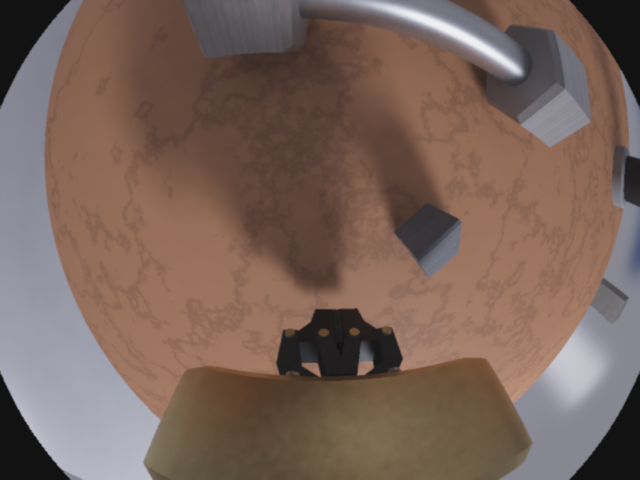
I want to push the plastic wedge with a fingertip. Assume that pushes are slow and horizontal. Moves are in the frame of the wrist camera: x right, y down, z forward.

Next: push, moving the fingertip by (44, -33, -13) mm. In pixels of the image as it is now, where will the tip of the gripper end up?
(424, 261)

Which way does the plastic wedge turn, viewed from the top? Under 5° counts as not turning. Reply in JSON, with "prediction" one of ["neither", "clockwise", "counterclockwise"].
{"prediction": "counterclockwise"}

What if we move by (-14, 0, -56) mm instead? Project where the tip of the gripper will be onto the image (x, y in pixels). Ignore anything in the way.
(302, 381)

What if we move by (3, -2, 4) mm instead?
(340, 313)
